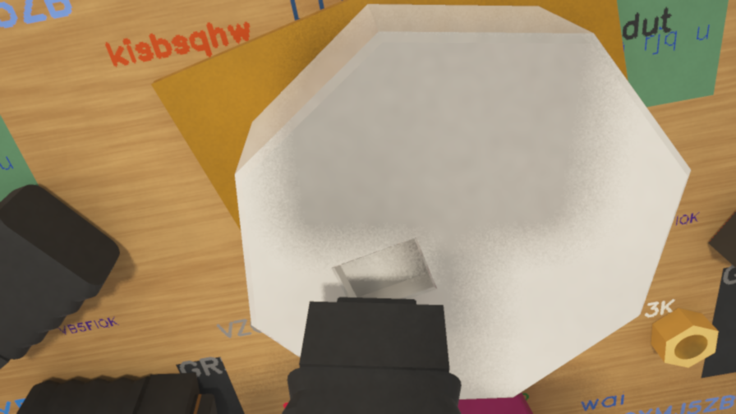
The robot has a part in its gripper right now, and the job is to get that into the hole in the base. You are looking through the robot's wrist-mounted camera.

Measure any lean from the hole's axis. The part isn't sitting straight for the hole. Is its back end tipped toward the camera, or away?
Away
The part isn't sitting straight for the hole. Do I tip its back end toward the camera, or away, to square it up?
Toward
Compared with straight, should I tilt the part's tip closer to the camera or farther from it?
Farther from the camera.
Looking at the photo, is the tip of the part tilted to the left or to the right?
To the right.
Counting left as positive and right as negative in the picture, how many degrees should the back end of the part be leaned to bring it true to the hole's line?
-7°
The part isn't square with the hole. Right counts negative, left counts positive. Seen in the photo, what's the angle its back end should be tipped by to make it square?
-7°
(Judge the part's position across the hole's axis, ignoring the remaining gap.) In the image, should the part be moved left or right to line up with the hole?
Right
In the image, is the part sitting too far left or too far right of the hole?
Left
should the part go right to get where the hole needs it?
yes
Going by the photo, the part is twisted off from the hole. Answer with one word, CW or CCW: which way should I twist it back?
CCW
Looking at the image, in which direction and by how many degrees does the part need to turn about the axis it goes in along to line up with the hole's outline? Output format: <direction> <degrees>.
counterclockwise 21
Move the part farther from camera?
No
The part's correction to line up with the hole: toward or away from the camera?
Toward
